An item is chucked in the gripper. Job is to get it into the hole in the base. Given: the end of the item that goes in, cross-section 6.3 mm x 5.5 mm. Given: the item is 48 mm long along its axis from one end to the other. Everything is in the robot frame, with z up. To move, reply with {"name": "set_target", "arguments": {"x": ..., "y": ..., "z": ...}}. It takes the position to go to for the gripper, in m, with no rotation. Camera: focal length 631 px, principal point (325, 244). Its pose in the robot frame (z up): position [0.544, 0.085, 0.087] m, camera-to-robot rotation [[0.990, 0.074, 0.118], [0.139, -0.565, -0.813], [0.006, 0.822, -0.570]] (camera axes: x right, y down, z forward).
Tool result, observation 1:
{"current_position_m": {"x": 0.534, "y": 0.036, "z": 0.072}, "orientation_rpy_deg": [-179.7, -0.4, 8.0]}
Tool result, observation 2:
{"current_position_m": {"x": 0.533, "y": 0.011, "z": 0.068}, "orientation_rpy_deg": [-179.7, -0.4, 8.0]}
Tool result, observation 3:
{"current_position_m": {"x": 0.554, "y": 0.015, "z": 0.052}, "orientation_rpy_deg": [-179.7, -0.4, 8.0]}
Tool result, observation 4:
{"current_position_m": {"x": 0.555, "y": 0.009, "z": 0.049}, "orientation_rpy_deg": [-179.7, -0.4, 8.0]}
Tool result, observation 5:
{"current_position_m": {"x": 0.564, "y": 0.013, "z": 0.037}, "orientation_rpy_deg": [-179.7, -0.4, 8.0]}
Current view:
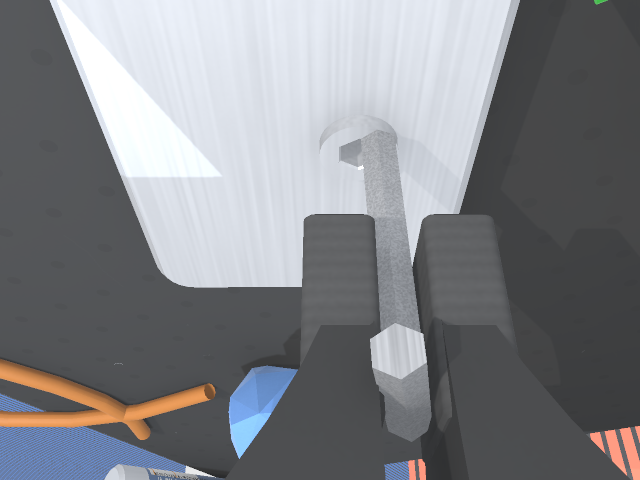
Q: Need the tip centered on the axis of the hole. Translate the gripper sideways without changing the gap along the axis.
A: {"name": "set_target", "arguments": {"x": 0.562, "y": 0.008, "z": 0.037}}
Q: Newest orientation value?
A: [-179.7, -0.4, 8.0]
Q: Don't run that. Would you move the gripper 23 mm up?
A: {"name": "set_target", "arguments": {"x": 0.564, "y": 0.013, "z": 0.060}}
